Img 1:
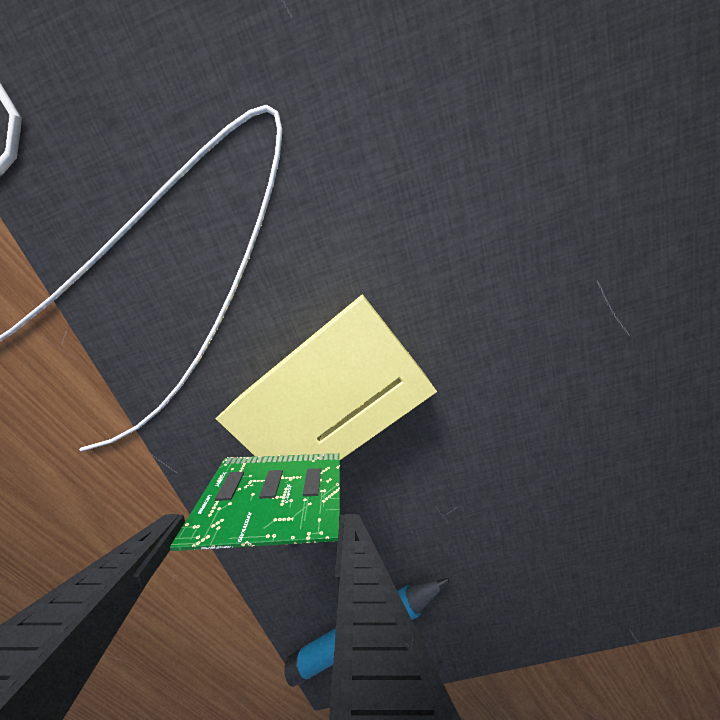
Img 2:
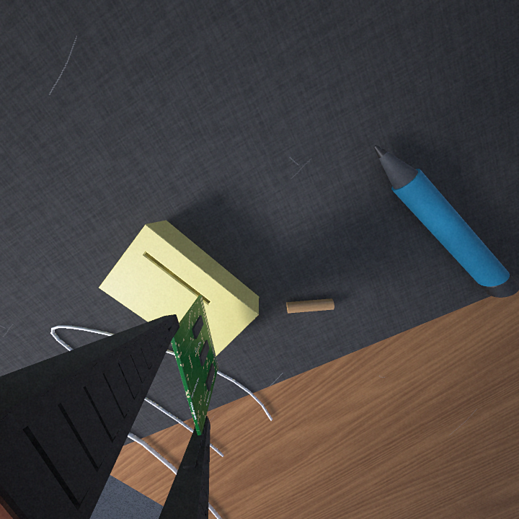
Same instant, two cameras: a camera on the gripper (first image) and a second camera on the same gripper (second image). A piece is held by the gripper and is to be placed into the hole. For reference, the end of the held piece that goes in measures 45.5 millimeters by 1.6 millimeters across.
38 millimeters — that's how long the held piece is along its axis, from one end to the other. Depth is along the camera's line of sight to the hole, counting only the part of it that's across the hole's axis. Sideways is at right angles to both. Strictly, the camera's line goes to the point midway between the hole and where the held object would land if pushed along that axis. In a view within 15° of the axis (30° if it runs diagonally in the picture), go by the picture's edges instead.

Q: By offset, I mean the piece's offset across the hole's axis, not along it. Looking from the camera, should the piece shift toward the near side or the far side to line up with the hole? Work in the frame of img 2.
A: Near side
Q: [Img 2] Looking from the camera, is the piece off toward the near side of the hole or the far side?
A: Far side
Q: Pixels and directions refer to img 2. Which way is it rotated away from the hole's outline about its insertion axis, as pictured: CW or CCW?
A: CW
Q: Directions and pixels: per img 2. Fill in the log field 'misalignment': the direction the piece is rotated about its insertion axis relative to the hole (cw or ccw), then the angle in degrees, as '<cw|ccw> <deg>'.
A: cw 38.8
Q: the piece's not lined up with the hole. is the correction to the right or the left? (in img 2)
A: to the left
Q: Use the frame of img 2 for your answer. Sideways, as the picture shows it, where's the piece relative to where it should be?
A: Too far right
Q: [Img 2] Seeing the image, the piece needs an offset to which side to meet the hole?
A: The left
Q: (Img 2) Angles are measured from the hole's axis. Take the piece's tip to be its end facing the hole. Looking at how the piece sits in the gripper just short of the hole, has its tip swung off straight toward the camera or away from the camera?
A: Its tip has swung 3.8° away from the camera.
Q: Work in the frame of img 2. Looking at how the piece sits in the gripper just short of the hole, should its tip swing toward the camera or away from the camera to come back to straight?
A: Its tip should swing 3.8° toward the camera.
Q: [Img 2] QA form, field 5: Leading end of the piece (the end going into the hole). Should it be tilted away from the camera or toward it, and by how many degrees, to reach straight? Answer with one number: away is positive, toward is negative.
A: -3.8°
